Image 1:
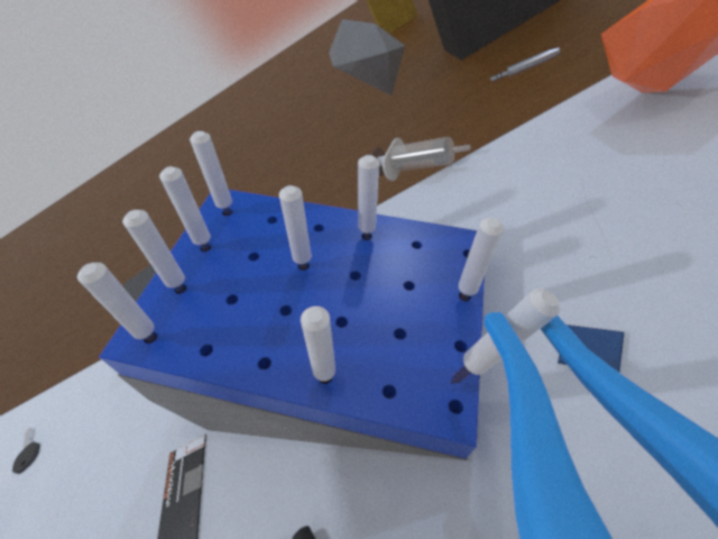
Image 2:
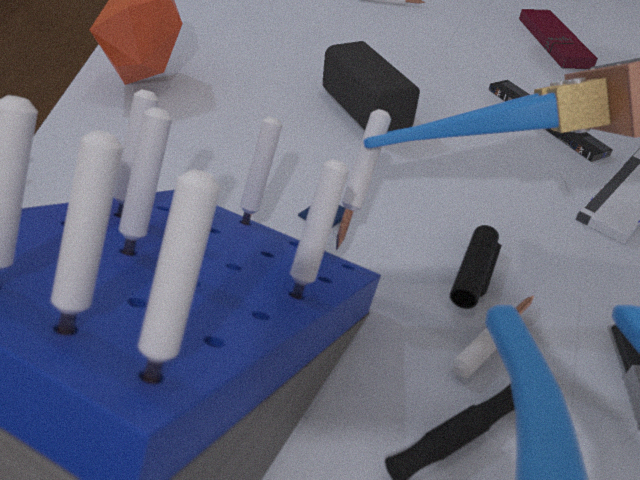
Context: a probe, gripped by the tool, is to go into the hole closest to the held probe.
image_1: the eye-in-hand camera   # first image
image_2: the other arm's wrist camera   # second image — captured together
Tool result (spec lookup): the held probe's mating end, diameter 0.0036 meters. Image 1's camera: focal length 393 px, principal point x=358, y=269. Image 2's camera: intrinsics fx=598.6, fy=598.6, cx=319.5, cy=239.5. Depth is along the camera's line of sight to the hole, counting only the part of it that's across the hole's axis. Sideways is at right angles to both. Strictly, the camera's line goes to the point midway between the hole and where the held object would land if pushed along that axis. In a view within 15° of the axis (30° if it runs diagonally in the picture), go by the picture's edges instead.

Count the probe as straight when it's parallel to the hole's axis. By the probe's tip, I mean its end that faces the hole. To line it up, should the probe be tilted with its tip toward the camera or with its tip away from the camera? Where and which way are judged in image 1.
Tilt it 9° with its tip away from the camera.

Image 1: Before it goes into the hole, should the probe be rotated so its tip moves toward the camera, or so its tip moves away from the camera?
It should be rotated so its tip moves away from the camera.

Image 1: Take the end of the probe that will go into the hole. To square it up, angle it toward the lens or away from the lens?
Away from the lens

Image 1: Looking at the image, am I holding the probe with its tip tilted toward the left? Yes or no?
Yes

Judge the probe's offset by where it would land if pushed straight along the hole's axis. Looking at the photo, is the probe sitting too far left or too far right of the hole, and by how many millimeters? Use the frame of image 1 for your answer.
Too far left, 5.5 mm

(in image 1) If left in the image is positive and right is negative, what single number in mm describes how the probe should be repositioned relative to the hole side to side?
-5.5 mm

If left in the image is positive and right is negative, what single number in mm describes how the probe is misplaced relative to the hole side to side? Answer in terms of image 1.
+5.5 mm

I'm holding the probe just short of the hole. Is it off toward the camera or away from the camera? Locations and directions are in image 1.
It's off away from the camera.

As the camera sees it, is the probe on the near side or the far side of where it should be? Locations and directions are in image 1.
the far side

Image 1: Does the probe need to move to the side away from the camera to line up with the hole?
No
